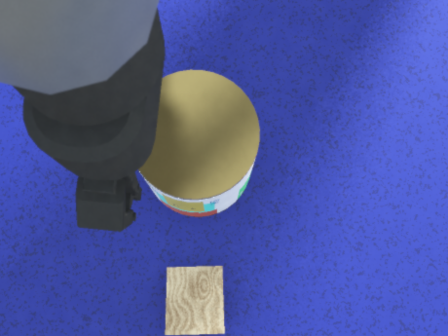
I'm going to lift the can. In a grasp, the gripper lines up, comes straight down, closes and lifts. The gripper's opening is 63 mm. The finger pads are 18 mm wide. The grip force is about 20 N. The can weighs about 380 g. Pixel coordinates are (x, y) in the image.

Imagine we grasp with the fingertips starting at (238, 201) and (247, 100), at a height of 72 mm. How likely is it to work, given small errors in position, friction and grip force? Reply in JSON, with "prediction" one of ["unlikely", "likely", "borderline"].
{"prediction": "borderline"}
